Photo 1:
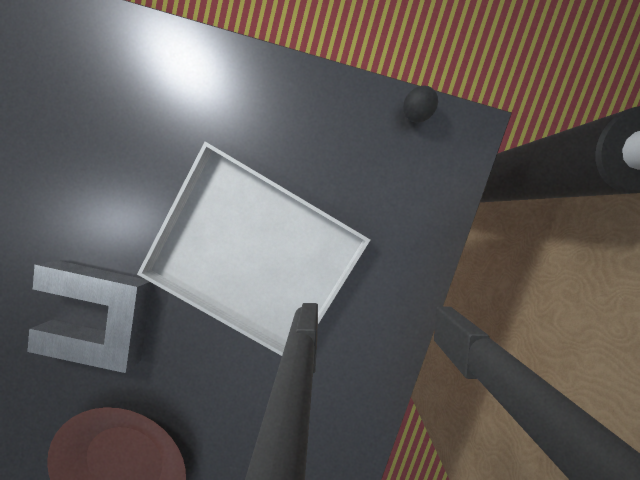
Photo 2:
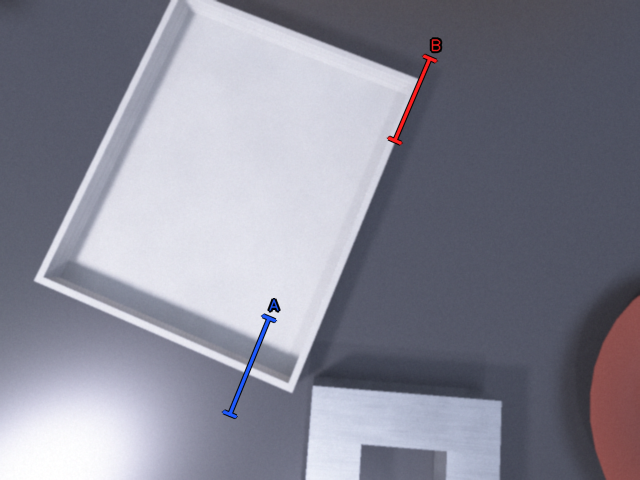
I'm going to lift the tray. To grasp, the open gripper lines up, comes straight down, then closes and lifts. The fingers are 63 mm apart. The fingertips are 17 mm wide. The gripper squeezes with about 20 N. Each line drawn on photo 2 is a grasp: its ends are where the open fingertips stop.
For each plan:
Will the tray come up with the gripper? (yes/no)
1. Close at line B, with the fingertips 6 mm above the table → no
